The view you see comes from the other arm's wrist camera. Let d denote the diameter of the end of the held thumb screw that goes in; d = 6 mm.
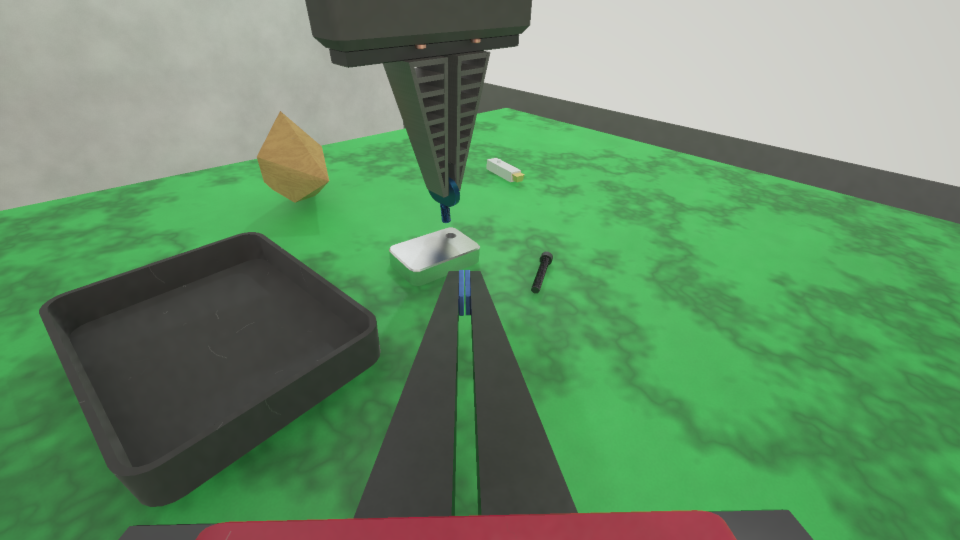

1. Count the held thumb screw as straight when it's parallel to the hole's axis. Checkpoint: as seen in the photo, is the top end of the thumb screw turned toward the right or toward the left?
left

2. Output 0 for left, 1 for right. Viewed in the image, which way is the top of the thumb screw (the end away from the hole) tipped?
0

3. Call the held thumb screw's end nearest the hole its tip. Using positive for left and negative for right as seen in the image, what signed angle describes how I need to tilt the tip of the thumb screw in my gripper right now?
6°

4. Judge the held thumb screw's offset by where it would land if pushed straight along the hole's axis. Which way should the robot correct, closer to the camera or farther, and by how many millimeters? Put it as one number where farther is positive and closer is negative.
-8.3 mm

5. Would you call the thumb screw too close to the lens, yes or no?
No

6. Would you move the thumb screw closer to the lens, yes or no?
Yes

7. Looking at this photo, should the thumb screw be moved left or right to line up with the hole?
It should be moved right.
